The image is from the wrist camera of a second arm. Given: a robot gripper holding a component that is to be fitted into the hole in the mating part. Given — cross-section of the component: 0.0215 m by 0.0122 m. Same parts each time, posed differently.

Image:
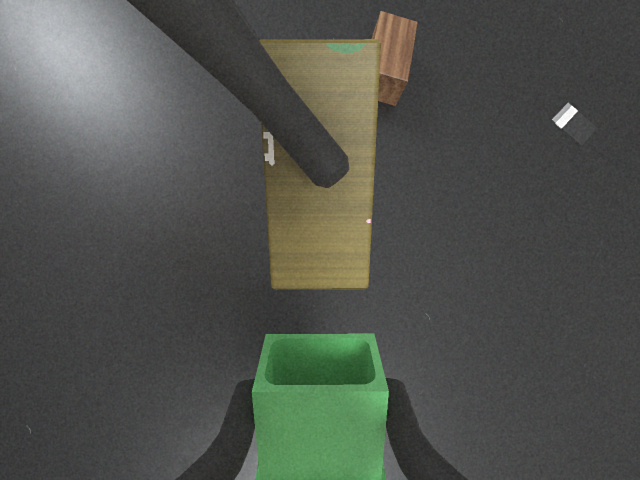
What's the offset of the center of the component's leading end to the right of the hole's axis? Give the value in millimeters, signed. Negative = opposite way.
0

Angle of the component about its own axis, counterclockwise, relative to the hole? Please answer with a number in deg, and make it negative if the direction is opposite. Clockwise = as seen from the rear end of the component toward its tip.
0

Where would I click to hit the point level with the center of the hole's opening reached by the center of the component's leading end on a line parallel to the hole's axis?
(320,359)

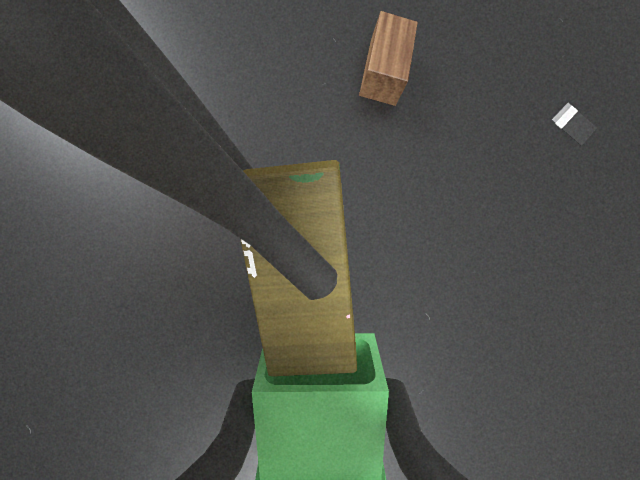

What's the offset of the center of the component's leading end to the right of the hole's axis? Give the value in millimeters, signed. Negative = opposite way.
-2

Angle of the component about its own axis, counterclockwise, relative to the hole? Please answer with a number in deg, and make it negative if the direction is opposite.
-4

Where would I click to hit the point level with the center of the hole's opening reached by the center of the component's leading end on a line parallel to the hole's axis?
(314,363)

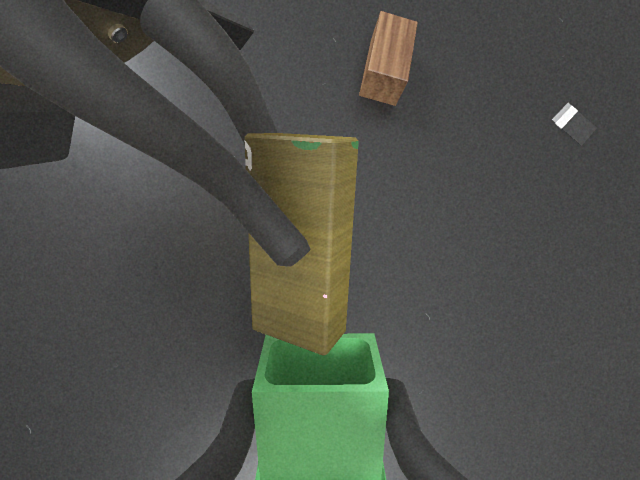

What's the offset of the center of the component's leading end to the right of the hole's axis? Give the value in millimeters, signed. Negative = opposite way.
-5

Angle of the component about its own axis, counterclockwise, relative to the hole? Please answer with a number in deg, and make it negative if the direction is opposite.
-28

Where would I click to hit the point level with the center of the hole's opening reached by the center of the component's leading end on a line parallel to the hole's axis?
(299,354)

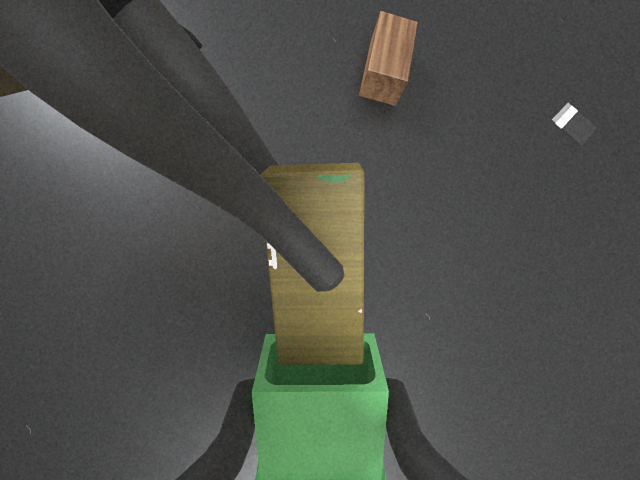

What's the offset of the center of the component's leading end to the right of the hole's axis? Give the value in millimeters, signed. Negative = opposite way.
0

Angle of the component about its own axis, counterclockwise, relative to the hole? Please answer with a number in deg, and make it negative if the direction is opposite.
-3

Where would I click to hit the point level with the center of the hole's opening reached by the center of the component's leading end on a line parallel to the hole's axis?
(321,352)

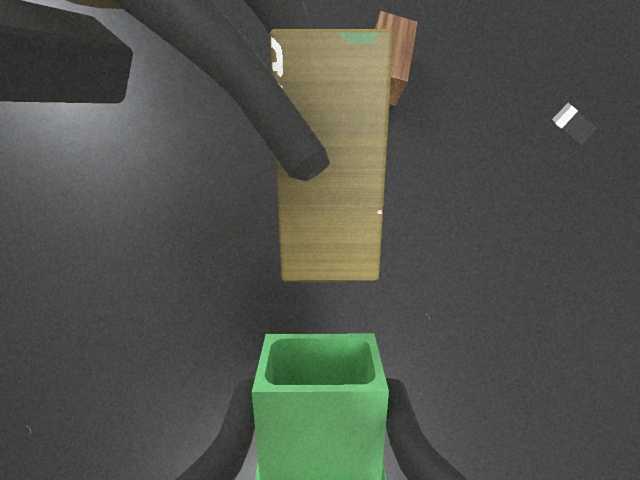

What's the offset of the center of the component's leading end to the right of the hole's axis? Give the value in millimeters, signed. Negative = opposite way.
2

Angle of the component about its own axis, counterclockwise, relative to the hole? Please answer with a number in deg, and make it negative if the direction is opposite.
0

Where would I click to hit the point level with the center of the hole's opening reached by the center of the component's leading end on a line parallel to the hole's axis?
(328,357)

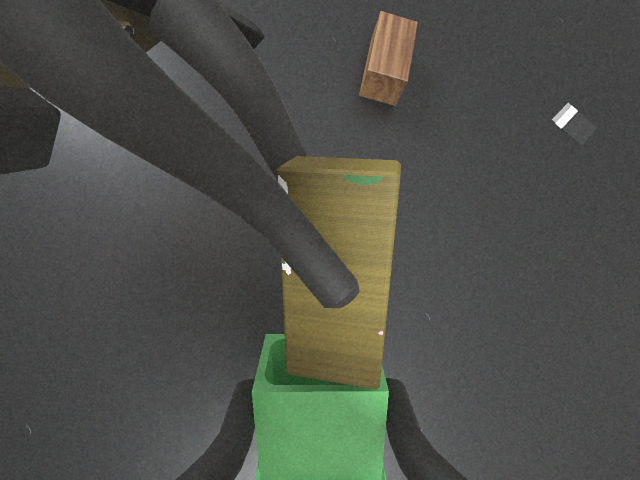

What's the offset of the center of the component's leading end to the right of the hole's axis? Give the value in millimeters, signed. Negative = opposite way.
4

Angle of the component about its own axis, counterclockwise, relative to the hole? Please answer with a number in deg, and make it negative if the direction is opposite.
-13

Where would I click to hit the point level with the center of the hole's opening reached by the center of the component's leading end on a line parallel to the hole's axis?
(335,374)

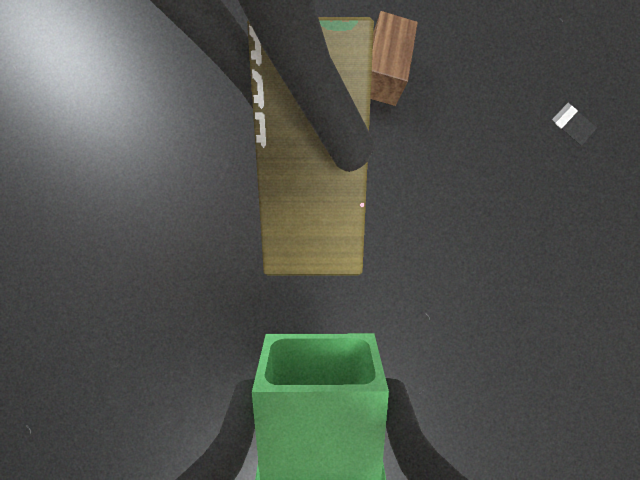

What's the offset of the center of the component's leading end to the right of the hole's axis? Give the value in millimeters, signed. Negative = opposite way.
-1

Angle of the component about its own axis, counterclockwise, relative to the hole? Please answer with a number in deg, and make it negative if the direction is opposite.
0

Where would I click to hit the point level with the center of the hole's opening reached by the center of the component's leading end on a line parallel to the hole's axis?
(314,359)
